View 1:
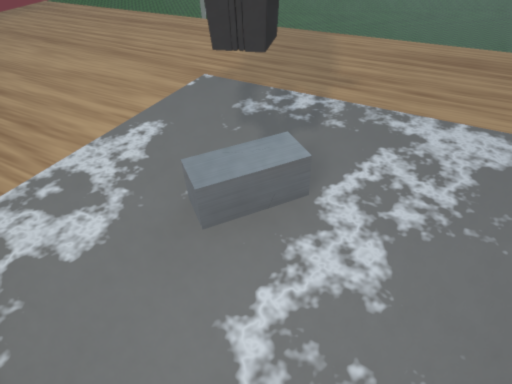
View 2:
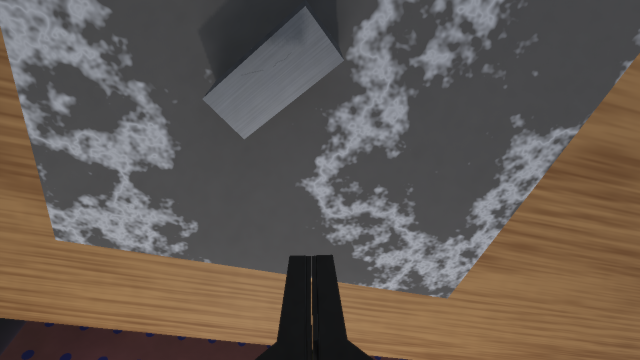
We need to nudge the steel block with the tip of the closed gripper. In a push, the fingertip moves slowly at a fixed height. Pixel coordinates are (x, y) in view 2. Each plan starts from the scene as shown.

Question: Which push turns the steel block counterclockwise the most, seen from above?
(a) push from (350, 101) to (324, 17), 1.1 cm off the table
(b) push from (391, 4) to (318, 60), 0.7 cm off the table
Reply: (a)

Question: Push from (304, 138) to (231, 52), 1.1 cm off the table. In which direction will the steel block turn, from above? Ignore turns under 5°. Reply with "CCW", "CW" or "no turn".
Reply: CW

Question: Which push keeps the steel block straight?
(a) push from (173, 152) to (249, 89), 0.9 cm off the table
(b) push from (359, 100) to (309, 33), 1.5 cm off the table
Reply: (a)

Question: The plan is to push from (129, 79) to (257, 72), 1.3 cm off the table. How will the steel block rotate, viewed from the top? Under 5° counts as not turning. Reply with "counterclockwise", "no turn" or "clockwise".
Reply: counterclockwise

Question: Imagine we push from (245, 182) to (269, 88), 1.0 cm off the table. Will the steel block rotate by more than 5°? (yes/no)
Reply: yes
